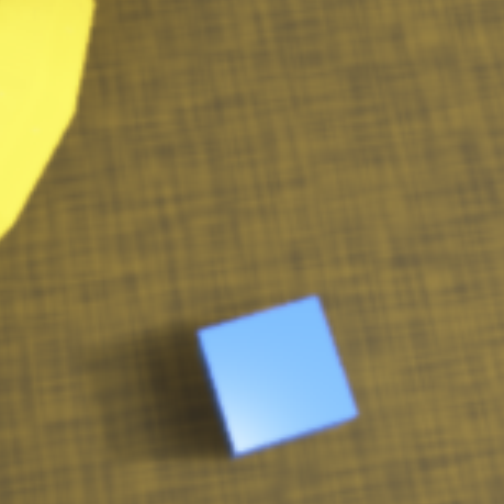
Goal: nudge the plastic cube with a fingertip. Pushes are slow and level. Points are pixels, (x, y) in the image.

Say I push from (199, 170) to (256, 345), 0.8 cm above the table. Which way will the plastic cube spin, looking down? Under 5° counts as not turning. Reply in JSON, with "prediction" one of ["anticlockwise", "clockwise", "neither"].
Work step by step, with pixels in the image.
In the image, it goes mostly down.
The center of mass is at (271, 381).
The push's line passes through the center of mass.
Pushing down, through the center of mass, slides it with almost no turn.
Answer: {"prediction": "neither"}
